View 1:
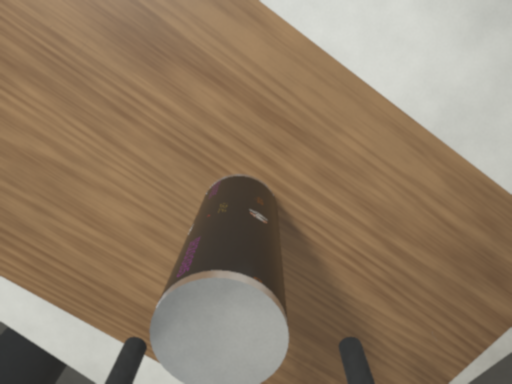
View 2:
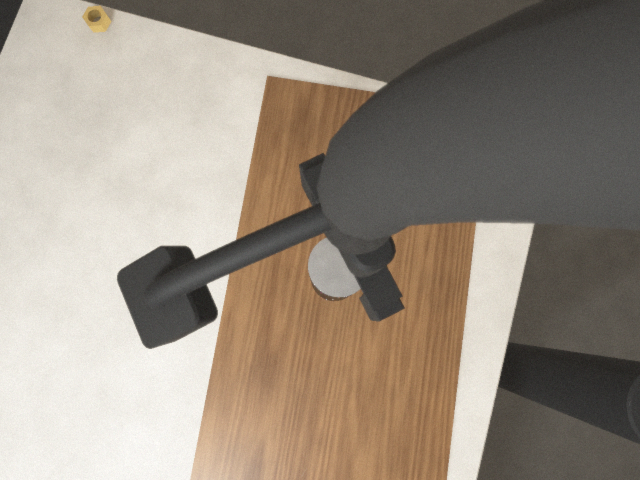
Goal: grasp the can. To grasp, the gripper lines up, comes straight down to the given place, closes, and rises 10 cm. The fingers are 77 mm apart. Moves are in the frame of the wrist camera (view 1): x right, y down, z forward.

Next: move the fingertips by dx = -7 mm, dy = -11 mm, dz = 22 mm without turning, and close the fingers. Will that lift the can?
Yes.
